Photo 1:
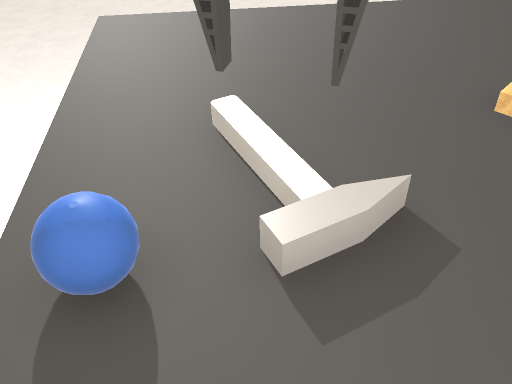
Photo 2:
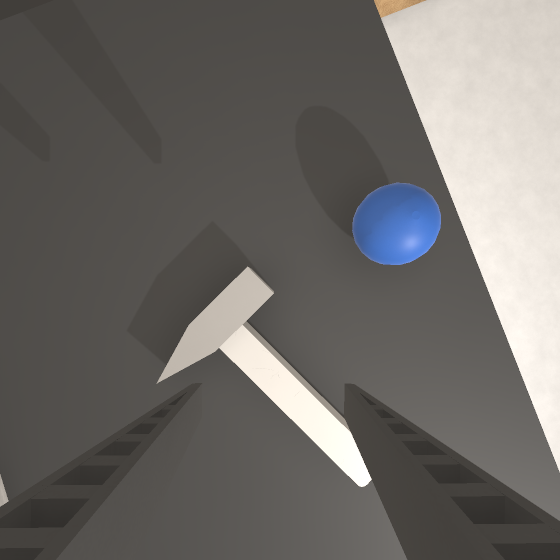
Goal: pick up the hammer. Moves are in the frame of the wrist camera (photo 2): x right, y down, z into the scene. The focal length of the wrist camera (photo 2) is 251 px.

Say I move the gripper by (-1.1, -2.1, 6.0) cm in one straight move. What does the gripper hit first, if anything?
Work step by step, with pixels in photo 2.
Path of the gripper's tip: (273, 400) to (259, 331)
Height above the table: 11.0 cm to 5.0 cm
Nothing is in the way.
Answer: Nothing

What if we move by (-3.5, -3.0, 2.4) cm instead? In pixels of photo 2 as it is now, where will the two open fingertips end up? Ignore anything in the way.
(155, 328) and (274, 329)

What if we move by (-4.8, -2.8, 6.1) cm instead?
(162, 320) and (257, 321)

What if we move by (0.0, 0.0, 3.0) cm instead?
(217, 376) and (331, 376)

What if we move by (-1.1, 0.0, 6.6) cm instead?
(214, 357) and (306, 358)
